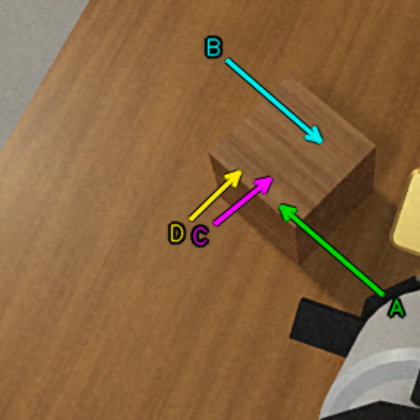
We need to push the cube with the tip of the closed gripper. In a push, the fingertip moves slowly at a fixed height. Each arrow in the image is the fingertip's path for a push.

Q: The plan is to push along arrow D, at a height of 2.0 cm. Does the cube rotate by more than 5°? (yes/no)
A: yes
